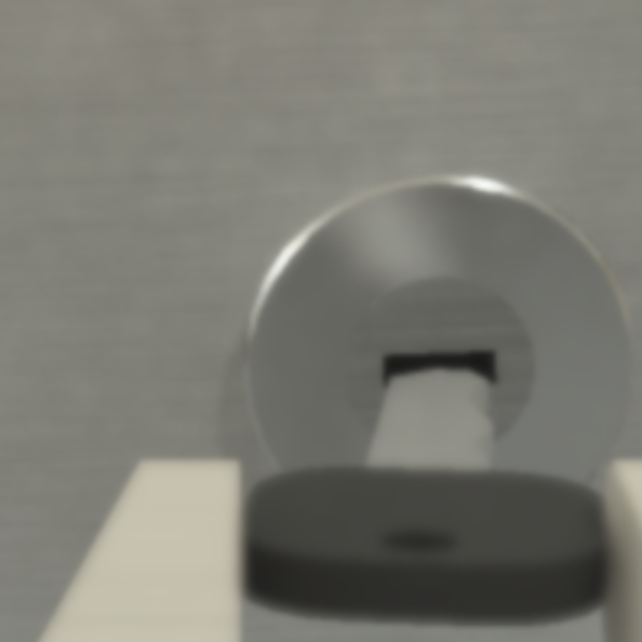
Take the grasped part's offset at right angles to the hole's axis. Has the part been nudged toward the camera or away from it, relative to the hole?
Toward it

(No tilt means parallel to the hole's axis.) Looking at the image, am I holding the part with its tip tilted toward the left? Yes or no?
No

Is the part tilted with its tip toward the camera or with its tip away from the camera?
It's tilted 7° with its tip away from the camera.
